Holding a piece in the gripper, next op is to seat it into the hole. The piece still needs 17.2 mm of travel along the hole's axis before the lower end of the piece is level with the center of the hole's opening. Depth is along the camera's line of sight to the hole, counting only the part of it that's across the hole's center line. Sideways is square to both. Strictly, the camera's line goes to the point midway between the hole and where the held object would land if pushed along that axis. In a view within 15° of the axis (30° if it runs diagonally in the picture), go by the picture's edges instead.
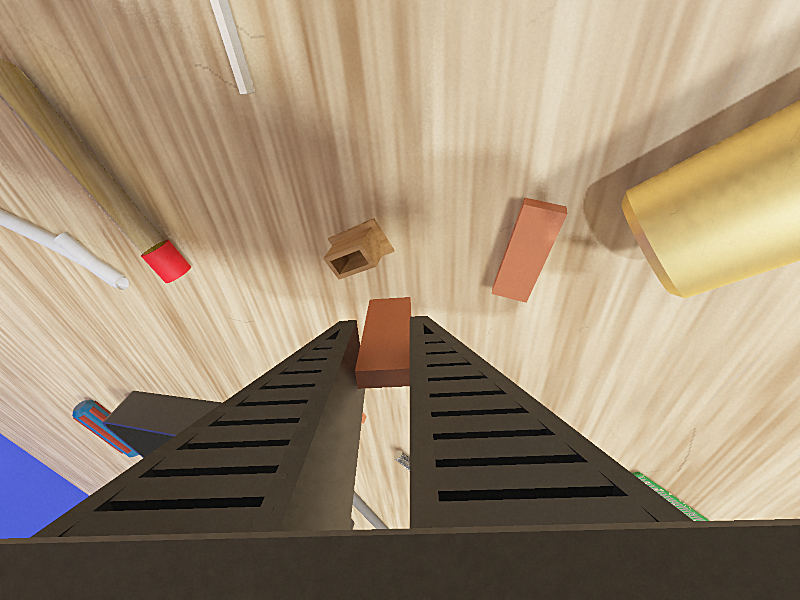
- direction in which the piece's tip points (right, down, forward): [0.03, -0.43, 0.90]
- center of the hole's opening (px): (349, 262)
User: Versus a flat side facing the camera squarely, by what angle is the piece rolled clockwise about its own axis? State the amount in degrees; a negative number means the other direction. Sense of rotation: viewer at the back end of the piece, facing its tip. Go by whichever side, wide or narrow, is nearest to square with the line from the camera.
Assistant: -9
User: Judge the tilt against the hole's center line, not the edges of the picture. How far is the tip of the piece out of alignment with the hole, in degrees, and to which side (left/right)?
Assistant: 6 degrees, left
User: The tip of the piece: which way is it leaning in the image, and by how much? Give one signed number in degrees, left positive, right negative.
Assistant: 6°
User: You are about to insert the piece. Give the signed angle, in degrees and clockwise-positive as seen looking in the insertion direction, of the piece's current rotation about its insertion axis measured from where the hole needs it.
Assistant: +24°
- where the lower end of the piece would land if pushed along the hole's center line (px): (406, 268)
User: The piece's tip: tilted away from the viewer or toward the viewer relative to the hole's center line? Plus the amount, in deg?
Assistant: away, 21 degrees
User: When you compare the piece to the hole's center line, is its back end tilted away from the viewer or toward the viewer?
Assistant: toward
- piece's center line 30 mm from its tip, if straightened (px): (351, 395)
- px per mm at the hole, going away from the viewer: 2.3
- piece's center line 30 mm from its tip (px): (385, 371)
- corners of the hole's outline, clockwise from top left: (329, 261), (359, 249), (369, 264), (339, 274)
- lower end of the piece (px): (390, 305)
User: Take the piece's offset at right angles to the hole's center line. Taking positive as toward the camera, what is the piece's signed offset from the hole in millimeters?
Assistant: +9.2 mm
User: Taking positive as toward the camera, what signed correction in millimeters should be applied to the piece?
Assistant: -9.2 mm
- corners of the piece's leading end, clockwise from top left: (369, 299), (410, 296), (411, 310), (371, 313)
